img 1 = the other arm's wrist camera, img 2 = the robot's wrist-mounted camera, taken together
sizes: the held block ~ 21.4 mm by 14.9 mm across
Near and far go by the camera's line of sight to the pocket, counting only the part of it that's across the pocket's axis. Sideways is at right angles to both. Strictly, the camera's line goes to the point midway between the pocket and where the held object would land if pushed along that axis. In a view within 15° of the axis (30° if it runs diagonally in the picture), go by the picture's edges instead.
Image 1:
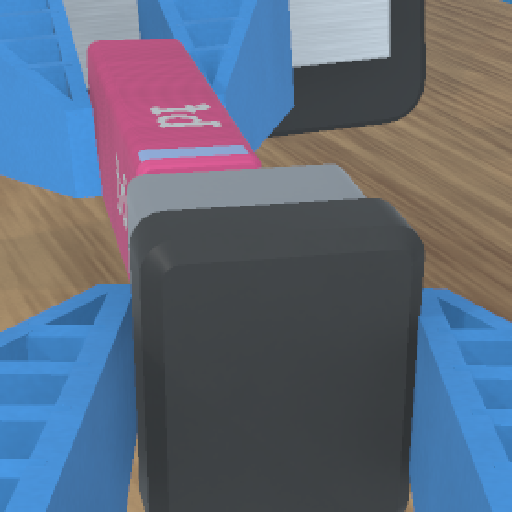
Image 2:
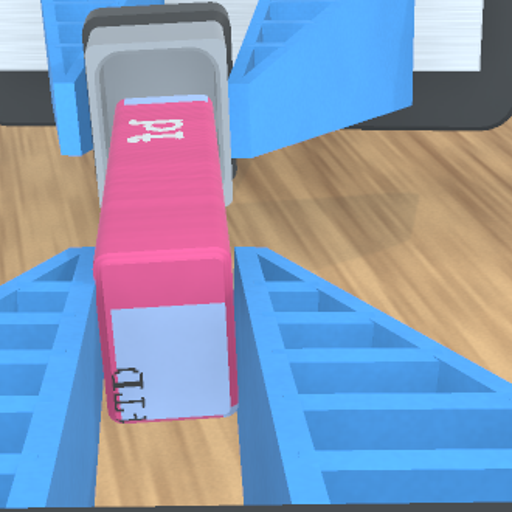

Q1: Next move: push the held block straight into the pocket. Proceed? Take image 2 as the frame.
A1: Yes. It's lined up and straight, so slide it straight in.
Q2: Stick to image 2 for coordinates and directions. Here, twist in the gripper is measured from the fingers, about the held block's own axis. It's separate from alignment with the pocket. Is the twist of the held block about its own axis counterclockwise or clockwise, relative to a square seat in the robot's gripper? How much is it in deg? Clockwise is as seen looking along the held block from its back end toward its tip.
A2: counterclockwise, 4°
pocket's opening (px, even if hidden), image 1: (238, 300)
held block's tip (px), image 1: (201, 244)
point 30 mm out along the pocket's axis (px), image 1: (193, 207)
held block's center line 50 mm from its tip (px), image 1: (145, 125)
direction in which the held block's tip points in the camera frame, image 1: [0.24, 0.43, -0.87]
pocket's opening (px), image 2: (161, 128)
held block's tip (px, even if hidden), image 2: (168, 160)
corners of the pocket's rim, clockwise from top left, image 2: (96, 56), (214, 50), (221, 196), (110, 203)
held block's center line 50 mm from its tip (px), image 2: (167, 300)
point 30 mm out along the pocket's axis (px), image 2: (159, 190)
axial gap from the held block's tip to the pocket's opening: 16.9 mm
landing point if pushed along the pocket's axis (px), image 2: (168, 128)
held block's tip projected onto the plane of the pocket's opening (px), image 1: (228, 301)
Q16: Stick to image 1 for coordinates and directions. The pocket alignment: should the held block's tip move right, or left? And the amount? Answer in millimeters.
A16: right, 1.1 mm
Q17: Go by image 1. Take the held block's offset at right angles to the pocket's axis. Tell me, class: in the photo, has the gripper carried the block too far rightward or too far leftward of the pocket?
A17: It has carried it too far leftward.
